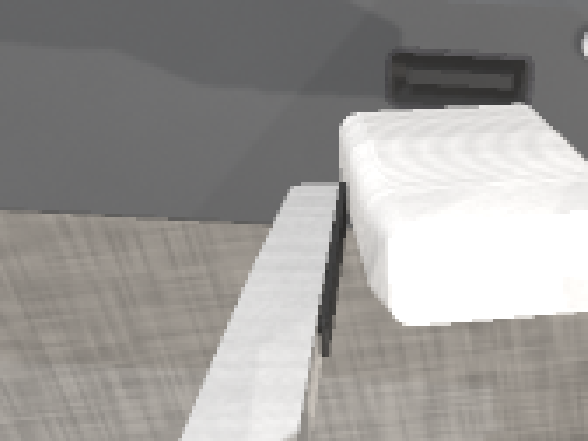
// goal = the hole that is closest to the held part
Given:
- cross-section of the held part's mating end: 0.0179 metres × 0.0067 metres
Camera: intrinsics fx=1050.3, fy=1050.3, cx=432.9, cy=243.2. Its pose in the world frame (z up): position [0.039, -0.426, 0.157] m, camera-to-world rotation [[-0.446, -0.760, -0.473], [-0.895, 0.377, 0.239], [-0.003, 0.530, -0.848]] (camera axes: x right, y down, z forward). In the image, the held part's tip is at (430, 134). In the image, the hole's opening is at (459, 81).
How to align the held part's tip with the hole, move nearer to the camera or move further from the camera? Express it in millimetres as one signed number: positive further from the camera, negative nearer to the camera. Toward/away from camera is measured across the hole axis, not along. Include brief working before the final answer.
Tip at (430, 134), hole at (459, 81)
Gap along the axis ≈ 13.1 mm
Pushed straight in, it lands at (431, 91)
Its miss has a component of 9.4 px further from the camera
Scale that way ≈ 6.97 px/mm
Offset = 9.4 / 6.97 = 1.3 mm
Final answer: -1.3

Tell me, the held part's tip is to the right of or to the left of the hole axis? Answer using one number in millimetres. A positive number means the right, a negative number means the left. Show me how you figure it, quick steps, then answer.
Tip at (430, 134), hole at (459, 81)
Gap along the axis ≈ 13.1 mm
Pushed straight in, it lands at (431, 91)
Its miss has a component of 28.3 px to the left
Scale that way ≈ 7.52 px/mm
Offset = 28.3 / 7.52 = 3.8 mm
Final answer: -3.8

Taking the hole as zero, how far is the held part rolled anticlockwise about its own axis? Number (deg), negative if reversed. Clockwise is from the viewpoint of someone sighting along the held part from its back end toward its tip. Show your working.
Across its tip, its midline runs from (358, 138) to (502, 130)
Matched to the hole, that would run from (358, 134) to (501, 134)
So it's rolled about 3° anticlockwise
Final answer: 3

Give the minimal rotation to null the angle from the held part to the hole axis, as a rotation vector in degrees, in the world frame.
[-13, -5, 0]

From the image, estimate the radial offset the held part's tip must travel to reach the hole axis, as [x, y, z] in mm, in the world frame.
[-0.4, -4.0, 0.0]

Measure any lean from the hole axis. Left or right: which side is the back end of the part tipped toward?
Right

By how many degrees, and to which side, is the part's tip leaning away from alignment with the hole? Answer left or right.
10 degrees, left

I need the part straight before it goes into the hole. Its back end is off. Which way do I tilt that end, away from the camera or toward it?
Away from the camera.

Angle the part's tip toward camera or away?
toward
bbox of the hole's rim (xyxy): [389, 51, 531, 110]
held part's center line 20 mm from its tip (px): (462, 186)
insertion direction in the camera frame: [0.00, -0.53, 0.85]
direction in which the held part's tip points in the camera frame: [-0.17, -0.37, 0.91]
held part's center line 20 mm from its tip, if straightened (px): (429, 217)
